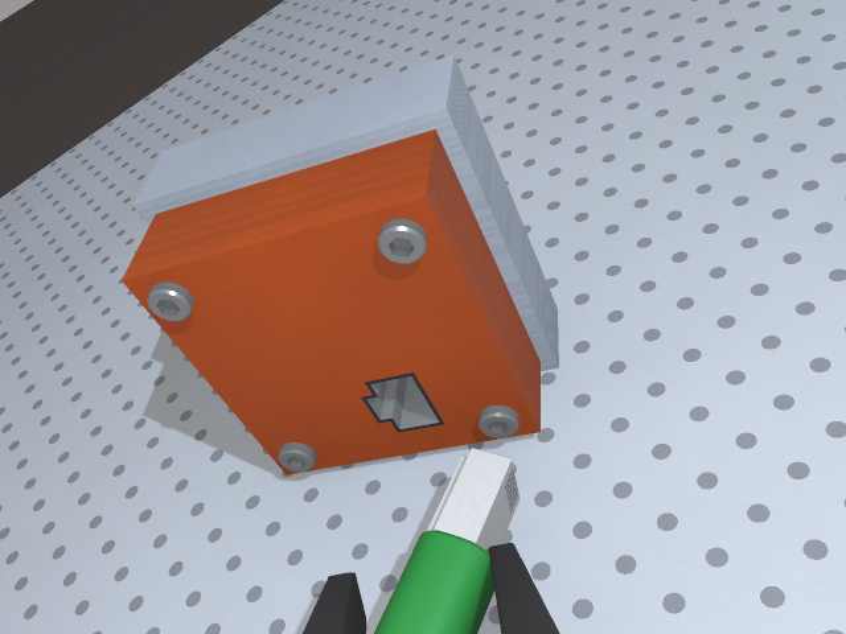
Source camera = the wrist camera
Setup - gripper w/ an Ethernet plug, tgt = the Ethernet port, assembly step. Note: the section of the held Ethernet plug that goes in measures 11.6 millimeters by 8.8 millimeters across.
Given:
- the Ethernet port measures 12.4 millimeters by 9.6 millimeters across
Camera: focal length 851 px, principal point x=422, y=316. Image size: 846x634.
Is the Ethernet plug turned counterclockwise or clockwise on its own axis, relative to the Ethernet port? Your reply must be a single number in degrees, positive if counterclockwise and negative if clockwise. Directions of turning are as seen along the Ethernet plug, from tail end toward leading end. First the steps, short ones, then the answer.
Across its leading end, its midline runs from x=471, y=465 to x=523, y=480
Matched to the Ethernet port, that would run from x=472, y=468 to x=522, y=476
So it's rolled about 12° clockwise
So: -12
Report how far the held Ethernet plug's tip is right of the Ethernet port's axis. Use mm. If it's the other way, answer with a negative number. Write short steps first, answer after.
Leading end at x=496, y=472, Ethernet port at x=405, y=403
Gap along the axis ≈ 11.1 mm
Pushed straight in, it lands at x=499, y=417
Its miss has a component of 94.7 px right
Scale that way ≈ 6.01 px/mm
Offset = 94.7 / 6.01 = 15.8 mm
So: 15.8
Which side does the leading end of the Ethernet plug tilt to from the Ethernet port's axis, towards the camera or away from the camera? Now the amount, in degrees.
Towards, 7 degrees
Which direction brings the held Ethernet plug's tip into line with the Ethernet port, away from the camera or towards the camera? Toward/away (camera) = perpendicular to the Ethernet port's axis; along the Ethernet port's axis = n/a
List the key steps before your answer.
Leading end at x=496, y=472, Ethernet port at x=405, y=403
Gap along the axis ≈ 11.1 mm
Pushed straight in, it lands at x=499, y=417
Its miss has a component of 4.6 px away from the camera
Scale that way ≈ 3.79 px/mm
Offset = 4.6 / 3.79 = 1.2 mm
So: Towards
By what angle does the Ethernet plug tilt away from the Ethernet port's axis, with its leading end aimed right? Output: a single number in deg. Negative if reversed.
18
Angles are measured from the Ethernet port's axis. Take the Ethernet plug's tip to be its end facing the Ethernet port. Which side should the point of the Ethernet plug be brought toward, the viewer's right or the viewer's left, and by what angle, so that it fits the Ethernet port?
The viewer's left, 18°
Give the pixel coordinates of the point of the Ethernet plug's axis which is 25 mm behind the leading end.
x=433, y=618
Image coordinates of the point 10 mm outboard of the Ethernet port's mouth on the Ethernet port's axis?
x=398, y=452
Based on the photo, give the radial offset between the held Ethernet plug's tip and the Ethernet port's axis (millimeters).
15.8 mm
